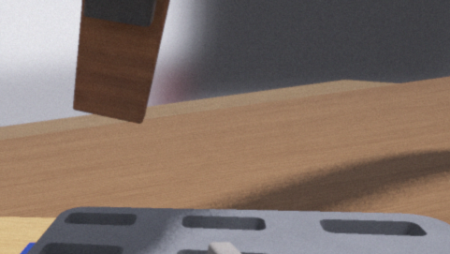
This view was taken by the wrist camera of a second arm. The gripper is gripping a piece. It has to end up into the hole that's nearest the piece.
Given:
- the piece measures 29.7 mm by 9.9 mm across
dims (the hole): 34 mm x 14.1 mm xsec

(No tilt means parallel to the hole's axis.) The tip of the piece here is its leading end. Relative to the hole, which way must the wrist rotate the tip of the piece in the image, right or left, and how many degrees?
Right, 10 degrees
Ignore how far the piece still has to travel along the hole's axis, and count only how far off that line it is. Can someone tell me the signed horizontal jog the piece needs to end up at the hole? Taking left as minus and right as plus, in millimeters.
-6.1 mm
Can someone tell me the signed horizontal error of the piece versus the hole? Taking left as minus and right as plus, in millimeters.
+6.1 mm
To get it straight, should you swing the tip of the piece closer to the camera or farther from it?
closer
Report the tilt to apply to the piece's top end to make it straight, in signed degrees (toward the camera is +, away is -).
-18°
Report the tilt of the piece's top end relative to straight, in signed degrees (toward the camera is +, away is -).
+18°
